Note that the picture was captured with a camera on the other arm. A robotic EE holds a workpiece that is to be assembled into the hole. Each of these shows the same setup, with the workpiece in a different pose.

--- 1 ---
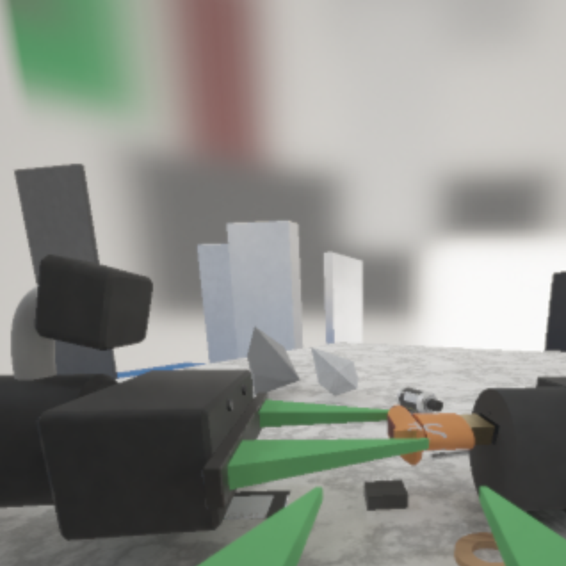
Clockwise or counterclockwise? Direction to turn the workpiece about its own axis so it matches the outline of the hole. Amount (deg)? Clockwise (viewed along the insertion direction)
0°

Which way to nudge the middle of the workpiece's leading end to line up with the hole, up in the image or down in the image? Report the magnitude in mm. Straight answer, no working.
0 mm

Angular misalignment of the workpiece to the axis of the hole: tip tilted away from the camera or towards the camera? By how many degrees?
0°

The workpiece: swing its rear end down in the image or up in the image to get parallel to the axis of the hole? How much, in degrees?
0°

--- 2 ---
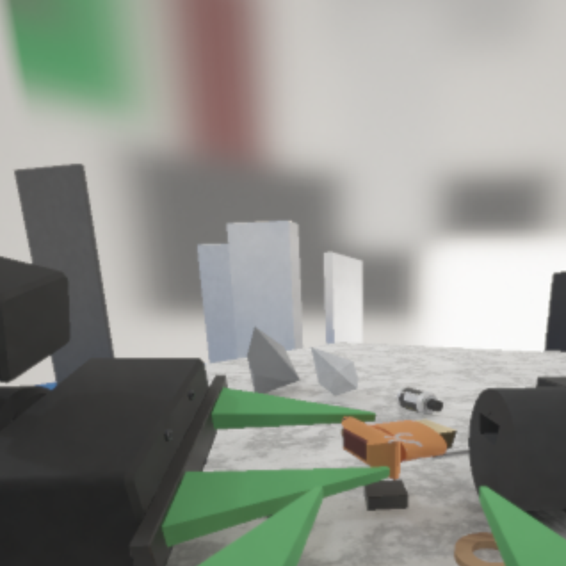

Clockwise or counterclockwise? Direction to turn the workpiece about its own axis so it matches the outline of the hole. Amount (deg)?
clockwise, 1°

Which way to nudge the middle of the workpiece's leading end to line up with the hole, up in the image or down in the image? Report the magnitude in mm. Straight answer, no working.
up, 2 mm

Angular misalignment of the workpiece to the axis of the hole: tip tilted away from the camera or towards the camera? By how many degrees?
away, 21°

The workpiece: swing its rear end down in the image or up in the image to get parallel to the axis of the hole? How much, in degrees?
up, 5°

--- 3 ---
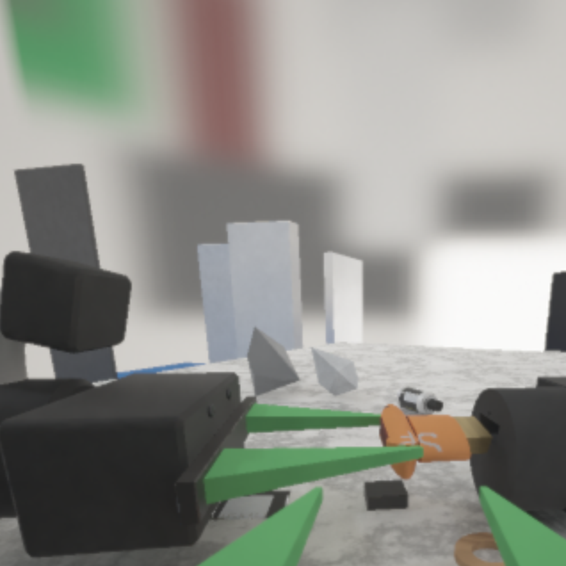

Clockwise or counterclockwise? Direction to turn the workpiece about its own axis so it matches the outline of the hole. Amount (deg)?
counterclockwise, 8°

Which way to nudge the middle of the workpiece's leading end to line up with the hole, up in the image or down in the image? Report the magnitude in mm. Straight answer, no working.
up, 3 mm

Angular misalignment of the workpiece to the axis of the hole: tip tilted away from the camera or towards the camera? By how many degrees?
0°

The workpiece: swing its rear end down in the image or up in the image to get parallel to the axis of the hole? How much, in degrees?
0°

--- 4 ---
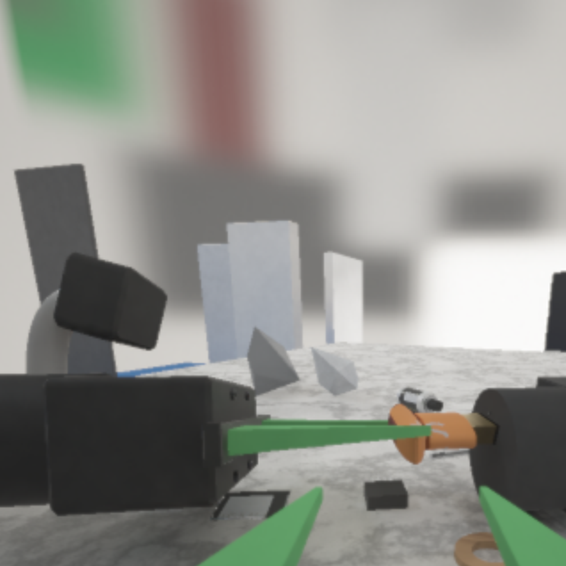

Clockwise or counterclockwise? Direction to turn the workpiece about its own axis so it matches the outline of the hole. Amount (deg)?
0°

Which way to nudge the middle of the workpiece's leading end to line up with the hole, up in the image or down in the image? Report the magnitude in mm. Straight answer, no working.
0 mm

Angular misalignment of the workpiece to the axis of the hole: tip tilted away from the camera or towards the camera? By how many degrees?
0°

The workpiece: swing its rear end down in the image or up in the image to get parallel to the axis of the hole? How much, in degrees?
0°

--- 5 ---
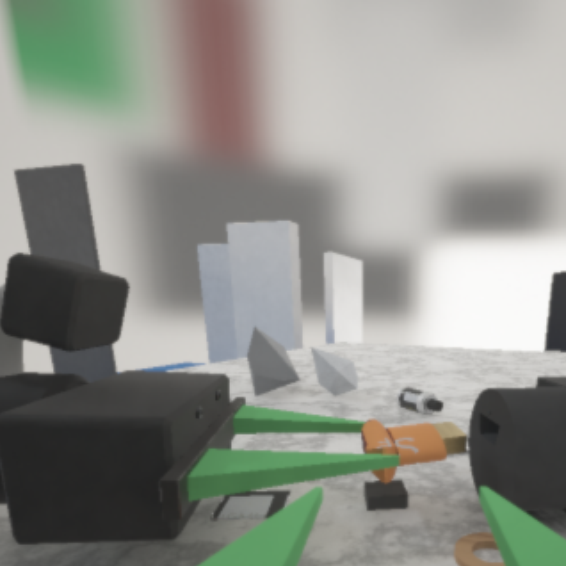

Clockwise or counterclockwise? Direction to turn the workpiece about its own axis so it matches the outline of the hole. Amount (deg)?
0°

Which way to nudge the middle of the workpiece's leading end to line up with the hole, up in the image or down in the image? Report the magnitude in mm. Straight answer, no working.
up, 4 mm

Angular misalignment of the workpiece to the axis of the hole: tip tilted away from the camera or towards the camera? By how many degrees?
towards, 1°

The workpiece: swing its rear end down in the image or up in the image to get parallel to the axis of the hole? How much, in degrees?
up, 5°

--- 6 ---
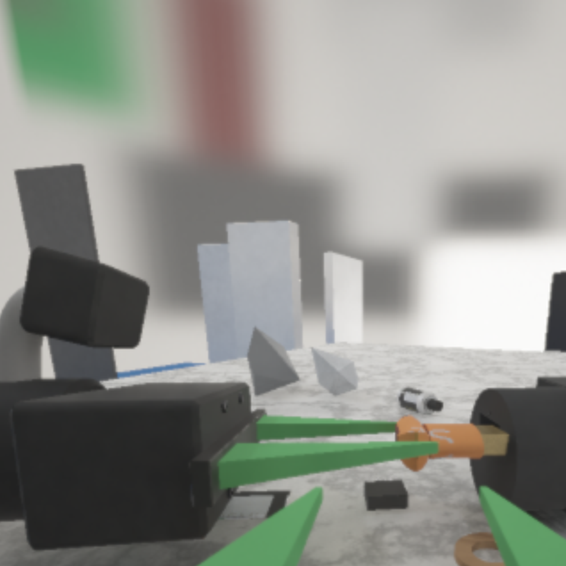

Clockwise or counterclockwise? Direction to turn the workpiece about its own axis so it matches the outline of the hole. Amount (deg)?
clockwise, 7°

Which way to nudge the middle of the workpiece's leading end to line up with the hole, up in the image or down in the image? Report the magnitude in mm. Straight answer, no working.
up, 6 mm

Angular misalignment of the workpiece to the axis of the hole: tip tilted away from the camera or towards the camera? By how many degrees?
towards, 7°

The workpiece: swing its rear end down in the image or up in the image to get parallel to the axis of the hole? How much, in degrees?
down, 2°
